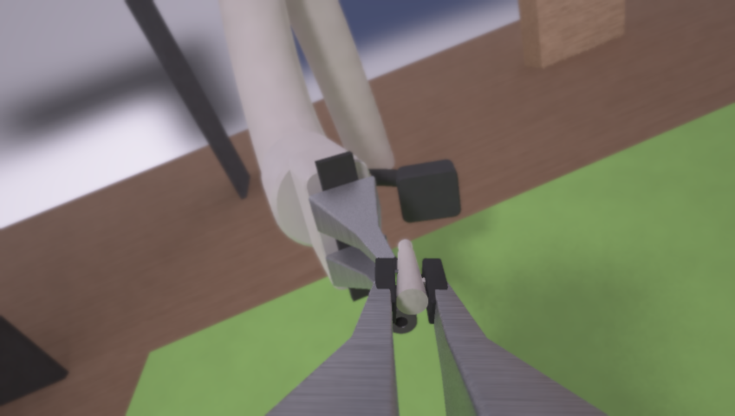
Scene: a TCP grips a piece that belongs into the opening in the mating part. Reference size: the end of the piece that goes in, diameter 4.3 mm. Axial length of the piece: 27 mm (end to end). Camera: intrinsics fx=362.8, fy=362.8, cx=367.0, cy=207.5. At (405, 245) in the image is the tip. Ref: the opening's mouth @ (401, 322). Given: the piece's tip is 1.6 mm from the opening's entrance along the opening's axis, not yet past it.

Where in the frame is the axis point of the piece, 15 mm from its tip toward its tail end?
(408, 273)
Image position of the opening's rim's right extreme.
(407, 321)
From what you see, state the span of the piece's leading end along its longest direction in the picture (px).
14
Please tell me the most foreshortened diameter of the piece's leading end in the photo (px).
12
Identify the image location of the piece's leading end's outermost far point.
(405, 250)
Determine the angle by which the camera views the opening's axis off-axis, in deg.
42
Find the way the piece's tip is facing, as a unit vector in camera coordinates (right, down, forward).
[0.03, -0.42, 0.91]
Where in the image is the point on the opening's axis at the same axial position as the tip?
(401, 325)
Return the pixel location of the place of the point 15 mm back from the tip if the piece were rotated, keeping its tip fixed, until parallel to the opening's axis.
(408, 273)
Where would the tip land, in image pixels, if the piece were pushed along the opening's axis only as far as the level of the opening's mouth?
(404, 242)
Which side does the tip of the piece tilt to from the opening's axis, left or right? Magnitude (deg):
0°
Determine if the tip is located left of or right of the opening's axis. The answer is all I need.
right
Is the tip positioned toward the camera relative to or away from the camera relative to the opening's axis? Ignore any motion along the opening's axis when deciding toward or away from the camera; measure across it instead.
toward
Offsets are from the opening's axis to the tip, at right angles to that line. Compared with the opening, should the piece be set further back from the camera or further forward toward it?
Further back
